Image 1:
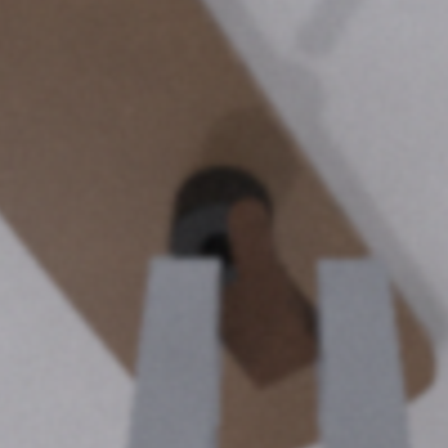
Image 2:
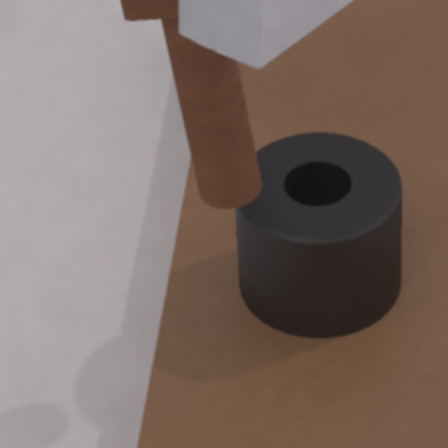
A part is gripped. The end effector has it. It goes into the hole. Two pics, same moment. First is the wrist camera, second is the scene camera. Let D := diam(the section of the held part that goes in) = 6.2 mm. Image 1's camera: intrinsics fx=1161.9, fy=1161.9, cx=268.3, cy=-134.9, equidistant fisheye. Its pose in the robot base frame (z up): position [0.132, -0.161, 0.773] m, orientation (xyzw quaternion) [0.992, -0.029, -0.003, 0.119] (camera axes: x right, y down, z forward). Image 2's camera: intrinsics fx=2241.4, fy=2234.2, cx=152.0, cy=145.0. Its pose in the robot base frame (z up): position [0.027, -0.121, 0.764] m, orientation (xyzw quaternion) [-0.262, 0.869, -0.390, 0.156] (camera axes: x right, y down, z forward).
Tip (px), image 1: (248, 217)
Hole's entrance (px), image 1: (219, 250)
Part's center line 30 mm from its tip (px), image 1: (269, 324)
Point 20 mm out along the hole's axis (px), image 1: (214, 324)
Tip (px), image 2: (230, 188)
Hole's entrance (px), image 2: (317, 183)
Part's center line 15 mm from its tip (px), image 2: (205, 66)
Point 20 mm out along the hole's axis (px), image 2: (313, 24)
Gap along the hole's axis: 3 mm
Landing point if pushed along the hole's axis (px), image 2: (231, 211)
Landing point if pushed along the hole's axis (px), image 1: (248, 207)
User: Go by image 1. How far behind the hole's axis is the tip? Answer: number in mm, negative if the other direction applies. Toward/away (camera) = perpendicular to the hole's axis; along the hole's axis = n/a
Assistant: -8
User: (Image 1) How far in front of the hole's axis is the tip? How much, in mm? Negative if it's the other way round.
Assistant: +8
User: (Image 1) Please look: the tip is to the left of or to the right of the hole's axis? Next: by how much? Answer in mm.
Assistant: Right, 4 mm
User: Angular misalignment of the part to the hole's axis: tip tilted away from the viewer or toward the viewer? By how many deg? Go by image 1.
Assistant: Away, 3°
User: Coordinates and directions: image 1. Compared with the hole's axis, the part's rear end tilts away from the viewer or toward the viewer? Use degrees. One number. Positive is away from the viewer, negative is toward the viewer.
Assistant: -3
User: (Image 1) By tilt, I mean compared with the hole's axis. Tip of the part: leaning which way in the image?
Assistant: Left
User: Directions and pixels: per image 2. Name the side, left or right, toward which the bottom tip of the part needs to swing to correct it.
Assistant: left
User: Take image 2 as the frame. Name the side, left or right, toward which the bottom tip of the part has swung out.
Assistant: right
